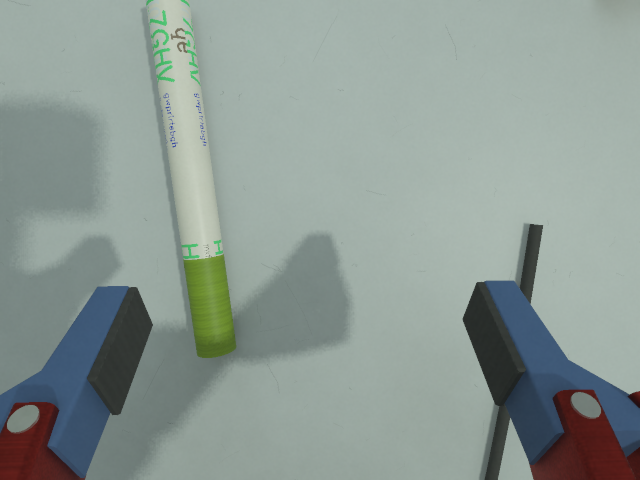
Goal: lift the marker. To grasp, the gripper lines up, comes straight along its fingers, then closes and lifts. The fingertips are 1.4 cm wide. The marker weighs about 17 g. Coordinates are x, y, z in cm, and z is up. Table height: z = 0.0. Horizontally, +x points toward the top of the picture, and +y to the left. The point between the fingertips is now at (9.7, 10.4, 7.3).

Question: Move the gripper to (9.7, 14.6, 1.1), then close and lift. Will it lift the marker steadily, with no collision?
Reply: Yes

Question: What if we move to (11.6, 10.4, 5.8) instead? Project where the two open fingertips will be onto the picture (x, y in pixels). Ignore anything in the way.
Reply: (164, 224) and (447, 221)

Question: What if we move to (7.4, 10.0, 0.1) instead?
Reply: (225, 313) and (408, 310)

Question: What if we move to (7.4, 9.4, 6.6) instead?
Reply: (198, 381) and (490, 375)

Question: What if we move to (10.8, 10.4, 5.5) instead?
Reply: (170, 253) and (444, 250)

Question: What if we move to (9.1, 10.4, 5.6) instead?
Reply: (172, 309) and (443, 305)

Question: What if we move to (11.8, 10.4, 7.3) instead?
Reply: (142, 218) and (471, 215)
